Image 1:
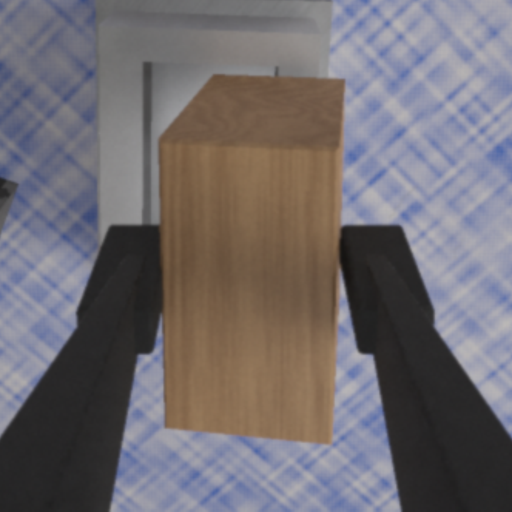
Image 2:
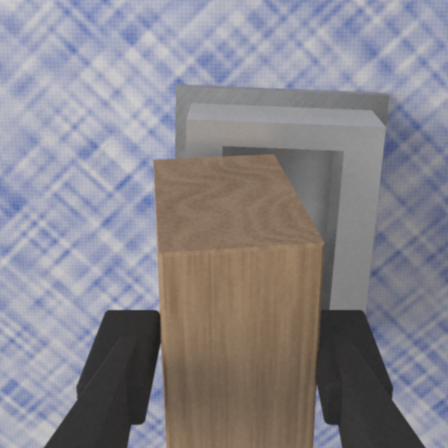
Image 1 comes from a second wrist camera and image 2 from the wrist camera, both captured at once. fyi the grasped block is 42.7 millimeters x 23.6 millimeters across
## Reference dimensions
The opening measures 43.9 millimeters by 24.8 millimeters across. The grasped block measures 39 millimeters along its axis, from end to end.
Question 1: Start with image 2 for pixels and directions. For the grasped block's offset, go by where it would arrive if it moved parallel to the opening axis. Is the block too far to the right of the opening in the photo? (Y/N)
N

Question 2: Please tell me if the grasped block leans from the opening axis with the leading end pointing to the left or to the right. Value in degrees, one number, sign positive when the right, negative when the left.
-8

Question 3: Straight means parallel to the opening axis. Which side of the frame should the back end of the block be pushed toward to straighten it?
Left

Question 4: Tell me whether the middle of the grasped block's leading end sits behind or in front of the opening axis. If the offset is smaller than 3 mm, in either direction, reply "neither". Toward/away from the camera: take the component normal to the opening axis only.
neither

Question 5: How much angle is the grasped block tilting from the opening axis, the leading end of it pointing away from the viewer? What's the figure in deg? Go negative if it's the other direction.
-3

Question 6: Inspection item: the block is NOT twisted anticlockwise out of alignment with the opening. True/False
False
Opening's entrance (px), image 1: (207, 176)
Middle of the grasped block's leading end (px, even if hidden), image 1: (277, 188)
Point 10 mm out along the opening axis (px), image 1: (204, 198)
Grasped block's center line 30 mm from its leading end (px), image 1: (255, 266)
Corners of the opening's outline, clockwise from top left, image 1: (142, 61), (278, 66), (268, 282), (141, 278)
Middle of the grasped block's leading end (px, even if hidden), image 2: (214, 253)
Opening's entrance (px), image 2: (277, 247)
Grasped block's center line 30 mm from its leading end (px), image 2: (234, 340)
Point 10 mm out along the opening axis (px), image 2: (279, 268)
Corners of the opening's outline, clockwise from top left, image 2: (222, 146), (344, 150), (326, 339), (215, 334)
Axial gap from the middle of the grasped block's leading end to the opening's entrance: 4.5 mm
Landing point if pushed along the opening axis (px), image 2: (215, 244)
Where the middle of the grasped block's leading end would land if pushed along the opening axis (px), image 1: (277, 178)

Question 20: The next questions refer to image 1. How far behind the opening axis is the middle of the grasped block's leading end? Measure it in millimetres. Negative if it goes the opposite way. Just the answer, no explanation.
0.3
